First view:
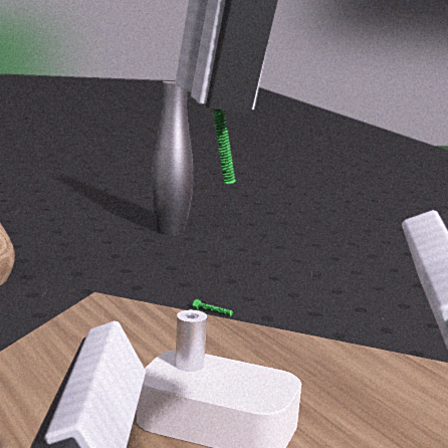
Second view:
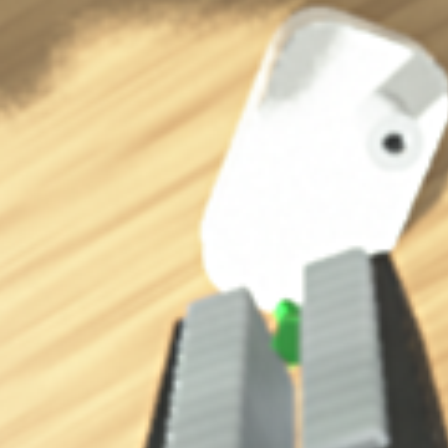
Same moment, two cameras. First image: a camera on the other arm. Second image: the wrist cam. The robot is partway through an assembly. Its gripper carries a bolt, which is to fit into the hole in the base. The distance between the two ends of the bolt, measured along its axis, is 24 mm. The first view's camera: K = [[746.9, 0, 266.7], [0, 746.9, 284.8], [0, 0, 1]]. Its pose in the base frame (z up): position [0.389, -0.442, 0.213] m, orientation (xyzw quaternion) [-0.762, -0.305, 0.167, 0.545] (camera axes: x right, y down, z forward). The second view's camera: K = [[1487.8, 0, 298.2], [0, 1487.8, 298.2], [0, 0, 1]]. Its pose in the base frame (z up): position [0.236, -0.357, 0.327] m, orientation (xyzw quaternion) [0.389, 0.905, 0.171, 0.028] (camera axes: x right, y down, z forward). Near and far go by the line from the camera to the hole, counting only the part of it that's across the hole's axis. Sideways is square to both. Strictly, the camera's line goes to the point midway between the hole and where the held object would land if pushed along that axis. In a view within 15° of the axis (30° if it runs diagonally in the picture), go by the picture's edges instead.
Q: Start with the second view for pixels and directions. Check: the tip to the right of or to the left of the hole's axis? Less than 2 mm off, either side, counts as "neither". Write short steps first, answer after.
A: Tip at (286, 308), hole at (395, 144)
Gap along the axis ≈ 43.4 mm
Pushed straight in, it lands at (262, 202)
Its miss has a component of 144.4 px to the left
Scale that way ≈ 7.29 px/mm
Offset = 144.4 / 7.29 = 19.8 mm
So: left

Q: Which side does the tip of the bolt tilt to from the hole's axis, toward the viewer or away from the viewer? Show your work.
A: If it were straight, the bolt would be seen about 20° from end-on
It's seen about 8° from end-on
Its back end leans 20 - 8 = 12° toward the viewer, so its tip points away from the viewer
So: away
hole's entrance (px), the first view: (192, 315)
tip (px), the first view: (229, 182)
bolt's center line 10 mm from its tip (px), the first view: (223, 141)
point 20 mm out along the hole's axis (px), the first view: (195, 249)
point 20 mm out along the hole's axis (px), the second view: (418, 182)
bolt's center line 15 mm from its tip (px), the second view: (294, 328)
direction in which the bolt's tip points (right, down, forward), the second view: [-0.06, -0.13, 0.99]
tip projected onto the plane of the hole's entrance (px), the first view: (219, 344)
